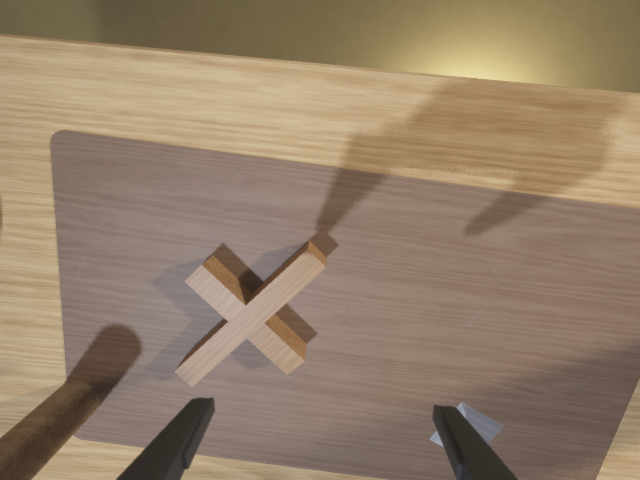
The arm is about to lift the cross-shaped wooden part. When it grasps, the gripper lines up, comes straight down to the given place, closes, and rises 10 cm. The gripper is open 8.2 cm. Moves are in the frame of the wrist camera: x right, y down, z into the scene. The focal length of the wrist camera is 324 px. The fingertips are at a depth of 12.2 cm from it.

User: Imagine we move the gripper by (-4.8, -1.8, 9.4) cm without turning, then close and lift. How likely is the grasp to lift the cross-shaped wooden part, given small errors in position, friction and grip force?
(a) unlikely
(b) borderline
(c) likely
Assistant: c

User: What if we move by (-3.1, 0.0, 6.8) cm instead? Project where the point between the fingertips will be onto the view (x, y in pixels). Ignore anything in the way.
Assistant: (269, 347)

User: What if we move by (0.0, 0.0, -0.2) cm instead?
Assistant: (323, 410)
